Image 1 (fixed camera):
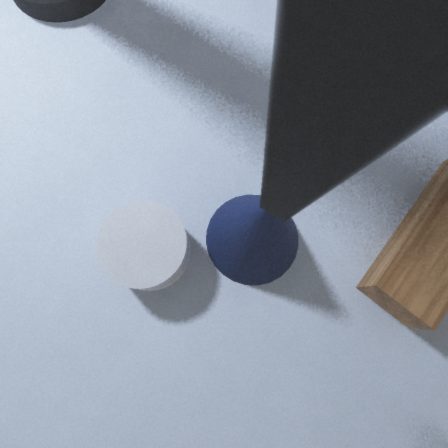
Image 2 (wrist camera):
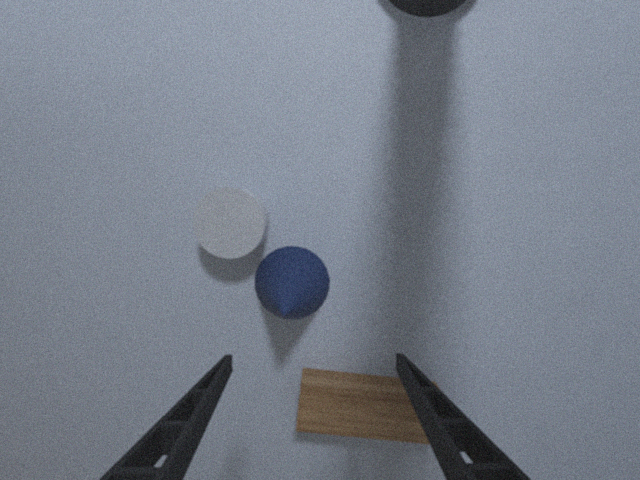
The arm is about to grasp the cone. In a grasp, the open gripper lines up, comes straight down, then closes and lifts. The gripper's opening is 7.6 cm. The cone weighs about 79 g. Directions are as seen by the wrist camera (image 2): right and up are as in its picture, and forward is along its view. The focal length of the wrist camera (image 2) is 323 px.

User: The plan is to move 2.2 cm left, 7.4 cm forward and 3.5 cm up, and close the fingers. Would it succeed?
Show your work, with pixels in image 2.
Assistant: Open fingertips: (229, 271) and (339, 270)
Their height above the table: 5.3 cm
Way in: clear.
Between the pads: nothing. They close 0.8 cm to the side of it.
Answer: No

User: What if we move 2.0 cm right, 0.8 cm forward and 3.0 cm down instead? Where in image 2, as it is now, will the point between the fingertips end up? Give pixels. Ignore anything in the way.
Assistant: (355, 416)

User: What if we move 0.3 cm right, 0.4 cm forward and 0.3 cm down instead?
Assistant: (321, 365)
